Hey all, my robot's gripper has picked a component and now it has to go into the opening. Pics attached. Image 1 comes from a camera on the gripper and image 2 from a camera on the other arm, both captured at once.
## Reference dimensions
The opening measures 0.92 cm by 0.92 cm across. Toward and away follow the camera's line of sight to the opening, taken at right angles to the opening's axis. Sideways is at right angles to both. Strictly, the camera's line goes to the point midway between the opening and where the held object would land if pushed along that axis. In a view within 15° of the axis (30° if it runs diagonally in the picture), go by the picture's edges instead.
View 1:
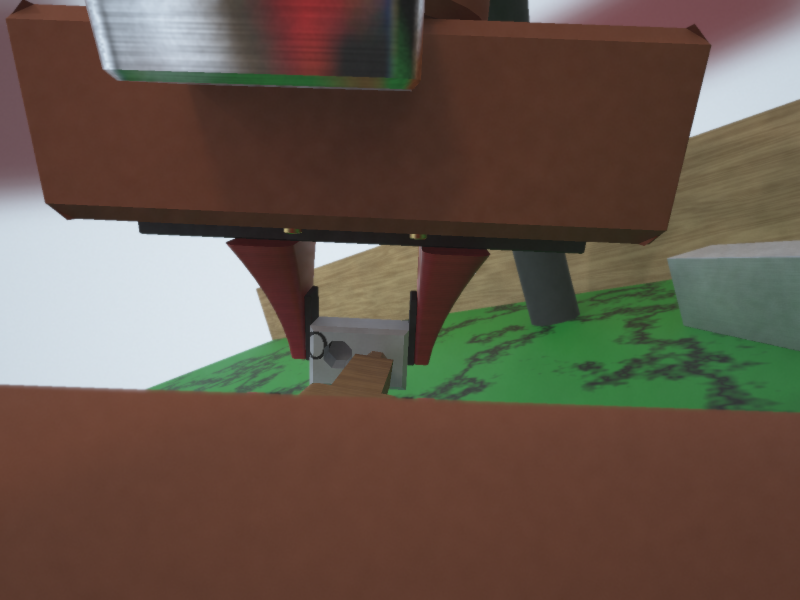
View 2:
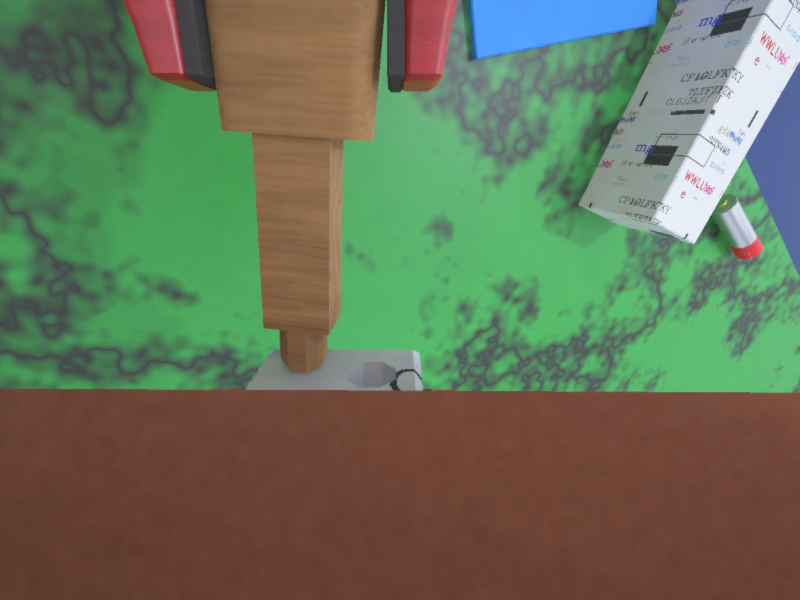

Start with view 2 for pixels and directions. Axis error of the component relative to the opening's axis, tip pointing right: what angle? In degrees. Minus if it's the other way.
-3
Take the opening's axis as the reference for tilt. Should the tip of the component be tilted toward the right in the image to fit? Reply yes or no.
yes
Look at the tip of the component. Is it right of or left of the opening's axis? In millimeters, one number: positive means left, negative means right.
12.3
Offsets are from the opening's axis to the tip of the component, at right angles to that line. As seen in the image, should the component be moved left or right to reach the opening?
Right
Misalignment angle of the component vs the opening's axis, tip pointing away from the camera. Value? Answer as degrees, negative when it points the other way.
4
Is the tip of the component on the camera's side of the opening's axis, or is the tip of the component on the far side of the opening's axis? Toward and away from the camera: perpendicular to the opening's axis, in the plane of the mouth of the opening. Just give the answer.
far side
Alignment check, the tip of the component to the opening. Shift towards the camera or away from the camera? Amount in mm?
3.7 mm towards
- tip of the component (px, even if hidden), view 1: (376, 362)
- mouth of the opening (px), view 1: (337, 354)
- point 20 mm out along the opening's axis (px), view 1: (325, 376)
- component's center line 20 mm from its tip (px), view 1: (366, 382)
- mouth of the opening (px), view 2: (371, 373)
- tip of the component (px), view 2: (304, 362)
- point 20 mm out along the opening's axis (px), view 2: (369, 270)
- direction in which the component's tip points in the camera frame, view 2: [-0.07, 0.93, 0.36]
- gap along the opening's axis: 1.5 mm
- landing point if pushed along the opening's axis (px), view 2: (305, 369)
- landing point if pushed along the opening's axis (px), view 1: (376, 361)
